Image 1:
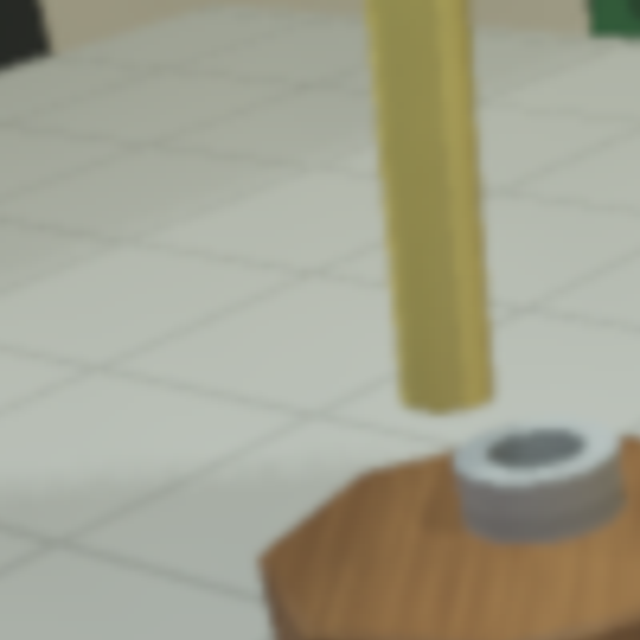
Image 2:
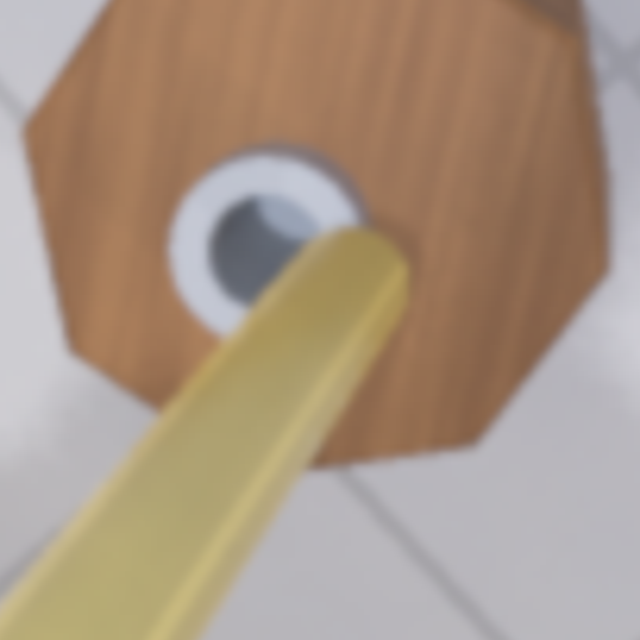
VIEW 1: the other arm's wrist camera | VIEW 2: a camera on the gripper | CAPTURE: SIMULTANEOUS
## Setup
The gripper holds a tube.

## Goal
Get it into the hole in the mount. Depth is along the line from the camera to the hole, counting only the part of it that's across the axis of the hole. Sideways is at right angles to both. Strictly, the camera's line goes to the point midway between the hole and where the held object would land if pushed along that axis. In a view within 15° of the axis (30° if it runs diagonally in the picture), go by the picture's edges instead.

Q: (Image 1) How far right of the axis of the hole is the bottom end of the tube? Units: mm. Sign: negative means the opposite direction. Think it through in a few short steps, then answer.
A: Tip at [447, 397], hole at [536, 448]
Gap along the axis ≈ 7.6 mm
Pushed straight in, it lands at [457, 459]
Its miss has a component of 79.6 px left
Scale that way ≈ 8.84 px/mm
Offset = 79.6 / 8.84 = 9.0 mm
Answer: -9.0
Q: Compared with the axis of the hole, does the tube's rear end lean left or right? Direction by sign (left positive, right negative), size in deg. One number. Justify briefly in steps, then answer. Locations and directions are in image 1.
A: Tip at [447, 397]
30 mm back along its center line: [427, 132]
If it were straight, that would be at [406, 134]
The difference has a component of 21.3 px right
At about 9.46 px/mm, that's 21.3 / 9.46 = 2.3 mm
Its rear end leans asin(2.3 / 30) = 4° that way, so its tip points left
Answer: -4
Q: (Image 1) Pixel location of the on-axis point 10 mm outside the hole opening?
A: [524, 366]
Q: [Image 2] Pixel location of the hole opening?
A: [266, 253]
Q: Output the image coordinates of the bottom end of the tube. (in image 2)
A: [350, 283]
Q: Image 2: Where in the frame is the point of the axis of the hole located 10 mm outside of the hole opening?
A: [250, 280]
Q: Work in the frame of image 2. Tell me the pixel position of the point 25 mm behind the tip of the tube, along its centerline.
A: [294, 359]
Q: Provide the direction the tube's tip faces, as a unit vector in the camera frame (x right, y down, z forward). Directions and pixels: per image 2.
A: [0.08, -0.35, 0.94]
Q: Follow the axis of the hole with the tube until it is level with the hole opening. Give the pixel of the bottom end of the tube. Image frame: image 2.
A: [359, 263]
